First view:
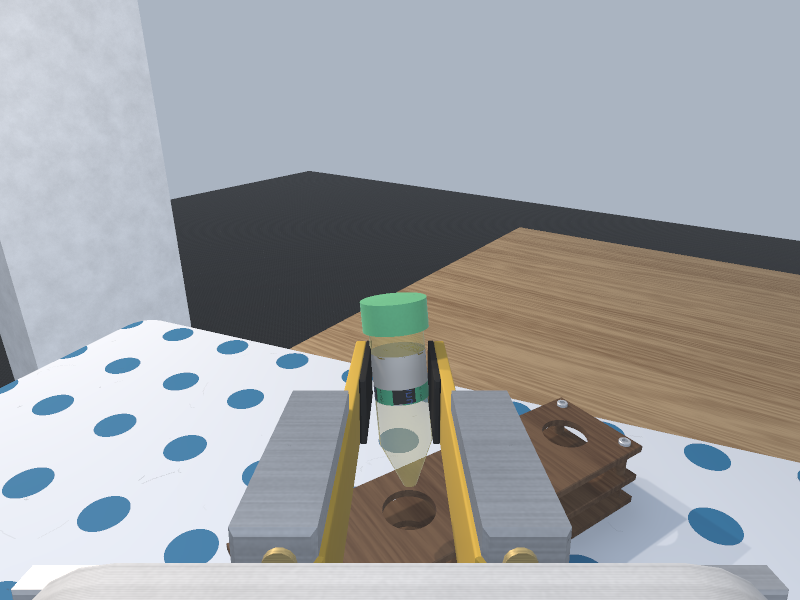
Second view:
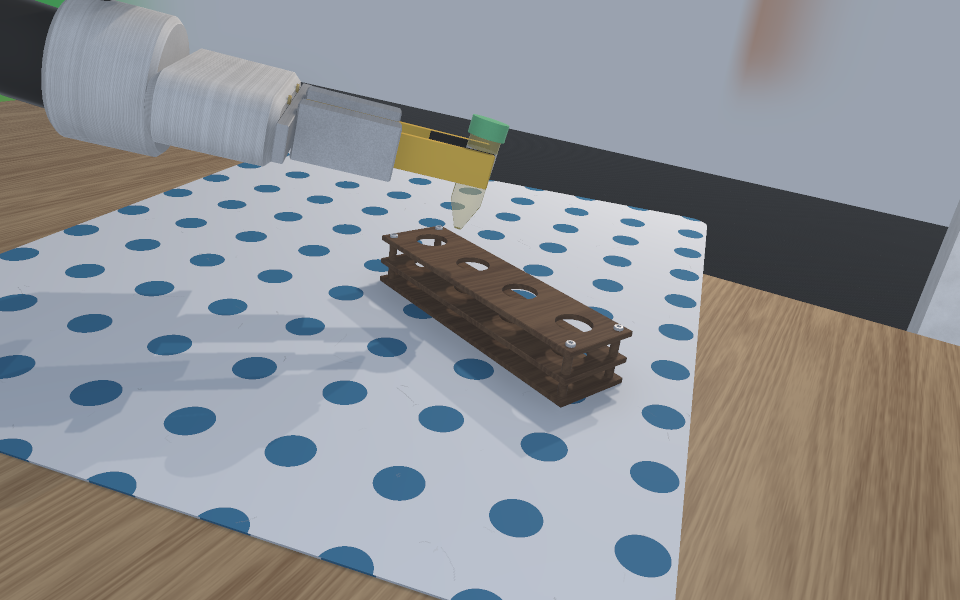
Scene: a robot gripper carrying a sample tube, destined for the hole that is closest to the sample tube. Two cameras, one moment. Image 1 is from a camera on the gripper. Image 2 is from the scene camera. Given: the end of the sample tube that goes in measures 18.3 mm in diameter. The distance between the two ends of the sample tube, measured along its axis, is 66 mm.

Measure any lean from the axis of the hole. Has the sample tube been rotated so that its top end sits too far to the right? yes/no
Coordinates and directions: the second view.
yes
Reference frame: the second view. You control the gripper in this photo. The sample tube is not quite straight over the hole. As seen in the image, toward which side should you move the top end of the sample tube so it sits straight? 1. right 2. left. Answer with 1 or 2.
2
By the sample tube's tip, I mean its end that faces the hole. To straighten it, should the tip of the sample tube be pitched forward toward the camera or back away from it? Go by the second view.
The tip should be pitched back away from the camera.
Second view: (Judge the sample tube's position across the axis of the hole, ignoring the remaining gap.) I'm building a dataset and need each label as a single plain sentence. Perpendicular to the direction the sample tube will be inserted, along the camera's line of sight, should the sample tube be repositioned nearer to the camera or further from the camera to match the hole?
It should be repositioned further from the camera.
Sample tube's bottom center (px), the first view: (409, 483)
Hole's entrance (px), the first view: (409, 509)
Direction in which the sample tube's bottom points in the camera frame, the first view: [0.09, 0.98, 0.19]
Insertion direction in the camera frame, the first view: [0.00, 0.92, 0.39]
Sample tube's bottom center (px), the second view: (457, 228)
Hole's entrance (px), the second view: (472, 263)
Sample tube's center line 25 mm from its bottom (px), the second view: (469, 188)
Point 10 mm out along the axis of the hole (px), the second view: (474, 248)
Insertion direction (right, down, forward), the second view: [-0.10, 0.90, 0.43]
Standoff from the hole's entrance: 22.7 mm
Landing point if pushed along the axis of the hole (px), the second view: (454, 262)
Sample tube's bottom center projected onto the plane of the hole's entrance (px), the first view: (409, 532)
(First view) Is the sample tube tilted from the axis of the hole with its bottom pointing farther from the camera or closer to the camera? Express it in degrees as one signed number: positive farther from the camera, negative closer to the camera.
-12
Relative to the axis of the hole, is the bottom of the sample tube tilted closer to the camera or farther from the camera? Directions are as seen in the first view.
Closer
